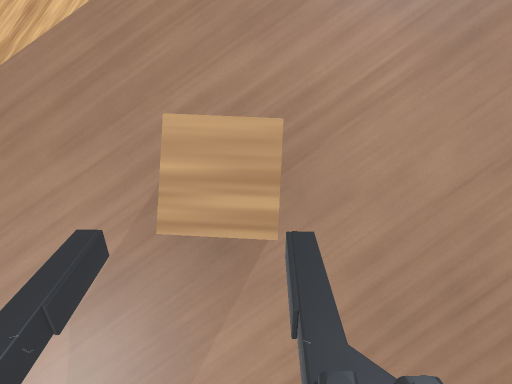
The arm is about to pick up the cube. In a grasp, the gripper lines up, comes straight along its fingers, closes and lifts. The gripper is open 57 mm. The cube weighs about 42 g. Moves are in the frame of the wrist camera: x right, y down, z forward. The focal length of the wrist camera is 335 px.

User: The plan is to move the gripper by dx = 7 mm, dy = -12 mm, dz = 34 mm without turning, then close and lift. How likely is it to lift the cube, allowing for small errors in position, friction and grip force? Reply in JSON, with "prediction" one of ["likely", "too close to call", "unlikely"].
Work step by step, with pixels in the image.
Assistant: Open fingertips: (159, 202) and (295, 203)
Their height above the table: 14 mm
Way in: clear.
The fingers overlap it by 29 mm from their tips.
Width at the pads: 41 mm
Once gripped, the pads press on it head-on.
Weight: about 42 g
Center of mass: (226, 179)
The pads can hold that.
Answer: {"prediction": "likely"}

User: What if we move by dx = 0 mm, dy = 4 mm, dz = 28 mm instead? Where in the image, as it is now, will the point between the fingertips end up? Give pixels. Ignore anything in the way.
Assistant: (207, 243)

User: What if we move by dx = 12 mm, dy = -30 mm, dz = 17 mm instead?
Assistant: (236, 154)

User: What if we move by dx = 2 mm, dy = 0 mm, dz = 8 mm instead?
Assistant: (205, 239)

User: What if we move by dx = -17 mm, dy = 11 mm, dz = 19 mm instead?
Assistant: (159, 266)
